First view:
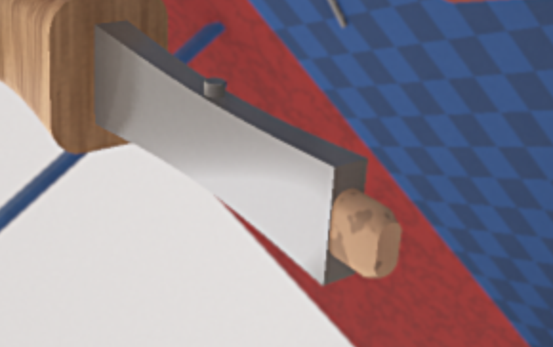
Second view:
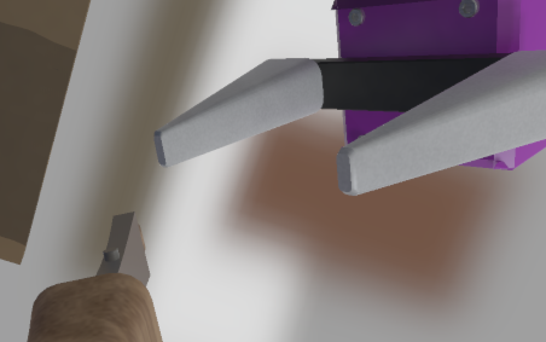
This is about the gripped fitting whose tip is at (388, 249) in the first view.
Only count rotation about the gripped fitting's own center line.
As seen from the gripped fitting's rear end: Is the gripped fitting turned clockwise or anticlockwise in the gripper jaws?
Anticlockwise

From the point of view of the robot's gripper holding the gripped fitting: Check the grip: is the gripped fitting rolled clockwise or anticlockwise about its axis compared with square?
Anticlockwise

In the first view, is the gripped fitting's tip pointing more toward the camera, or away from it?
Toward
